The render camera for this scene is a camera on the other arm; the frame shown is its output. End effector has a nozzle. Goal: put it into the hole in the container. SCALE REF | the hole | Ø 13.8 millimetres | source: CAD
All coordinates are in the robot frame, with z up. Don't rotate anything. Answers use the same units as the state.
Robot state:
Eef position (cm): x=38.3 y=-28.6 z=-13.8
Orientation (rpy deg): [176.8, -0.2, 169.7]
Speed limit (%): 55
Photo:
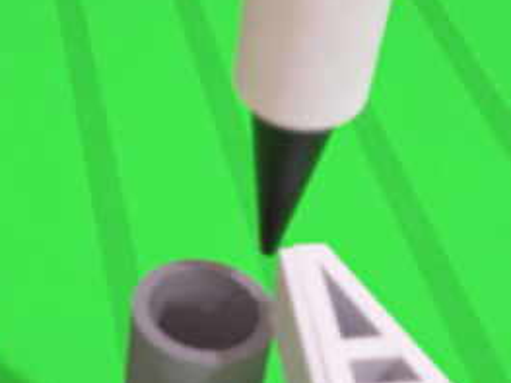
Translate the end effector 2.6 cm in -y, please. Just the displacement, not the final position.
x=0.0 y=-2.6 z=0.0
